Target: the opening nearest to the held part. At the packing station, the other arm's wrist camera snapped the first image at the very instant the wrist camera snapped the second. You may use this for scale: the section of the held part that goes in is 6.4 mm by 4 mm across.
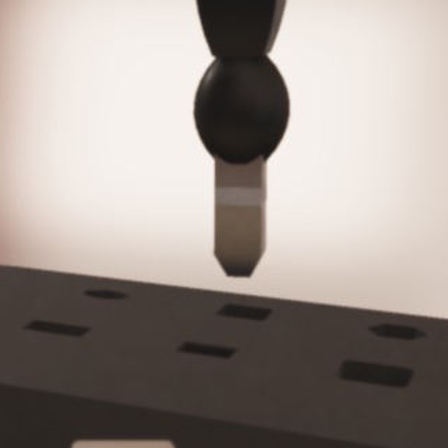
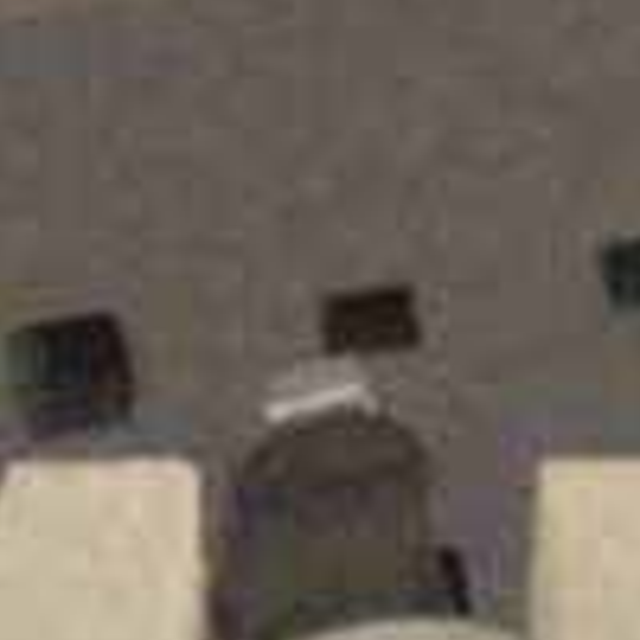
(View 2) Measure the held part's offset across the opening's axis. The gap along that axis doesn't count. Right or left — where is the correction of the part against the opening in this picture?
Right

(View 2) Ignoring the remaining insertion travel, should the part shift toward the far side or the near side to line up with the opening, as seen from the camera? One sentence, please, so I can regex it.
It should shift toward the near side.

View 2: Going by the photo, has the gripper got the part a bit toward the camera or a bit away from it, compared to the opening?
A bit away from the camera, 1.0 mm.

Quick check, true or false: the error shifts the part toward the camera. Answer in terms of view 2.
False

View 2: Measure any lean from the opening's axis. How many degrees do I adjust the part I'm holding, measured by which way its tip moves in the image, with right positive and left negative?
3°

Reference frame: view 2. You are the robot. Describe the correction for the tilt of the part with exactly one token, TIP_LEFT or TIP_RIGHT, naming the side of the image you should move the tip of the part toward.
TIP_RIGHT
